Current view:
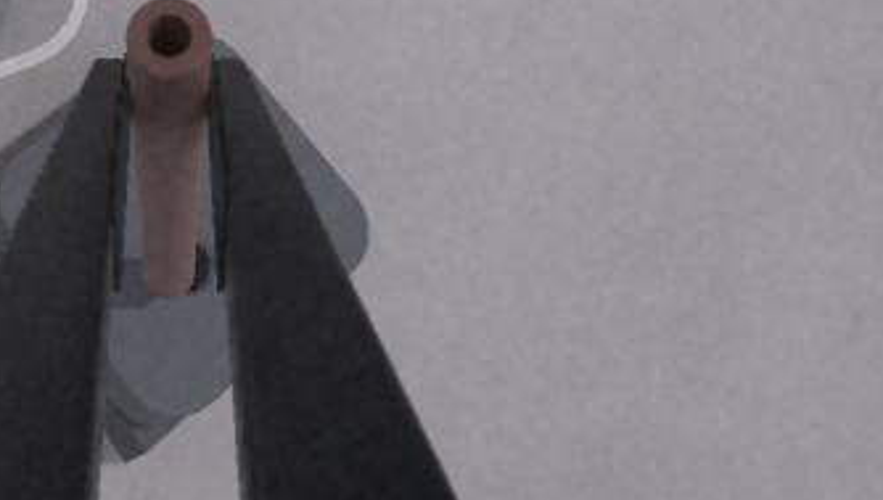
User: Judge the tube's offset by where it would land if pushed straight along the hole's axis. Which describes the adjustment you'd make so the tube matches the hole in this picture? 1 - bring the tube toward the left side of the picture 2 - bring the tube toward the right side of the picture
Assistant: 2
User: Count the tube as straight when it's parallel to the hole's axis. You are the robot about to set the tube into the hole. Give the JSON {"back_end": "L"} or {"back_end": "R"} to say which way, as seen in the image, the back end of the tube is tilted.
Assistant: {"back_end": "L"}
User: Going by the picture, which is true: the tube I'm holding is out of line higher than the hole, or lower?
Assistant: lower
